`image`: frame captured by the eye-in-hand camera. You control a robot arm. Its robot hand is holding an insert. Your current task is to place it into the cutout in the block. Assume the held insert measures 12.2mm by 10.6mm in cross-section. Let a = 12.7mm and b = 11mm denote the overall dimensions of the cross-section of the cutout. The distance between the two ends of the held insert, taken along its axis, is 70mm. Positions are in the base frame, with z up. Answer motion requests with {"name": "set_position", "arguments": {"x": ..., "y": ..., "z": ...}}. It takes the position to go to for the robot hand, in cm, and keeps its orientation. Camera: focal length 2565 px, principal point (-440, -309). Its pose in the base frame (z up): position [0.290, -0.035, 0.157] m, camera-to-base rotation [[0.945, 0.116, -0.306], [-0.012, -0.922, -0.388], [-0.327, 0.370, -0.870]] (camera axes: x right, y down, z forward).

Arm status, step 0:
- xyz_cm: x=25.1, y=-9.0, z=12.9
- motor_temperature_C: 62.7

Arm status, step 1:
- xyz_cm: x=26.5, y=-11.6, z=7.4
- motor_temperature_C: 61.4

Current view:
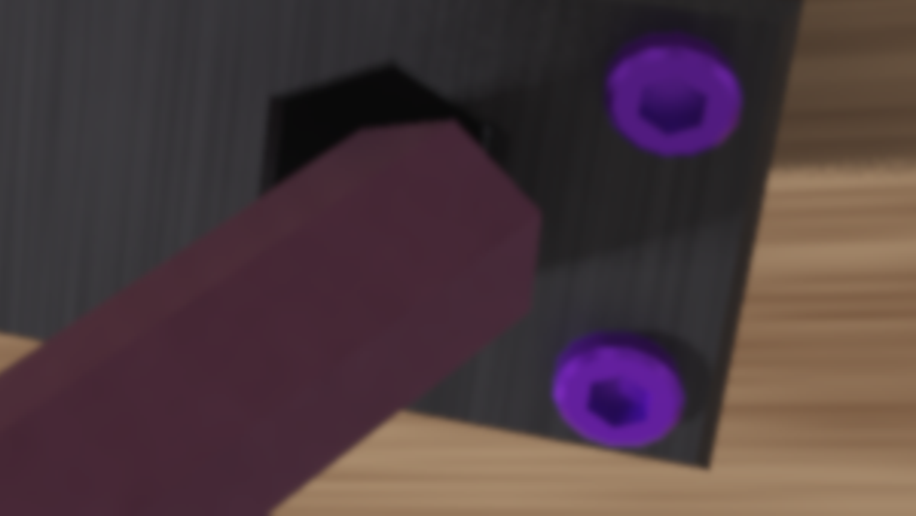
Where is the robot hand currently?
x=26.5, y=-11.6, z=7.4

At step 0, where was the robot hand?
x=25.1, y=-9.0, z=12.9

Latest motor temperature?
61.4 C

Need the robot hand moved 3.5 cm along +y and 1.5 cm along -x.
{"name": "set_position", "arguments": {"x": 25.0, "y": -8.1, "z": 7.4}}

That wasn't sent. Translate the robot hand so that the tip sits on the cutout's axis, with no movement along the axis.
{"name": "set_position", "arguments": {"x": 26.1, "y": -11.6, "z": 7.4}}
